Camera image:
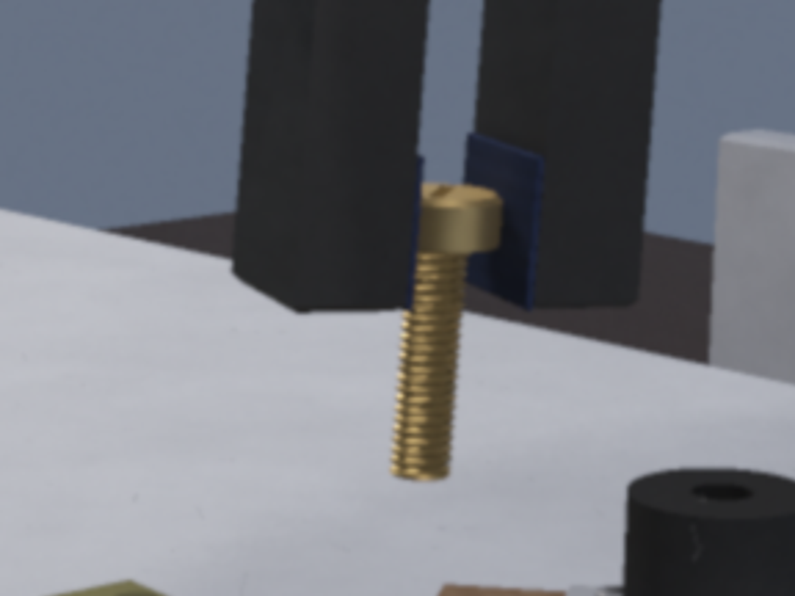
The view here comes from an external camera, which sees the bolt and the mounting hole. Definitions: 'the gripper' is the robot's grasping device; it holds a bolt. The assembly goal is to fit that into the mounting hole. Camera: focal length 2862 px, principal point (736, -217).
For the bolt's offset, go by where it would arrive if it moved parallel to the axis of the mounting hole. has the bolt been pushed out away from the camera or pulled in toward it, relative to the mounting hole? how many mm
pulled in toward the camera, 12.6 mm
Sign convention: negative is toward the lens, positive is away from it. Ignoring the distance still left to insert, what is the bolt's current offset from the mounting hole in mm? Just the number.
-12.6
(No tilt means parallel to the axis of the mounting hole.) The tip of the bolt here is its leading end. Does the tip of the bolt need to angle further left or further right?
Further right
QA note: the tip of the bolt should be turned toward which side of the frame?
Right
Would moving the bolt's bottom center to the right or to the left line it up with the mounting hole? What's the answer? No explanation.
Right
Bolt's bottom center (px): (419, 474)
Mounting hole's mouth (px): (722, 492)
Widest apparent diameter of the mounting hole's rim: 64 px
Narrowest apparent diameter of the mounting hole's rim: 17 px
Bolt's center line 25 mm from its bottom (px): (440, 208)
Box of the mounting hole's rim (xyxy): [690, 483, 754, 500]
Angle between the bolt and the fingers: 0°
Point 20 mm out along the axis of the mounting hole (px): (731, 290)
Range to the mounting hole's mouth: 29.1 cm
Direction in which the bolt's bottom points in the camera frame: [-0.08, 1.00, 0.00]
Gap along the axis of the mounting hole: 4.1 mm
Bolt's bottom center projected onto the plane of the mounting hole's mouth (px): (418, 517)
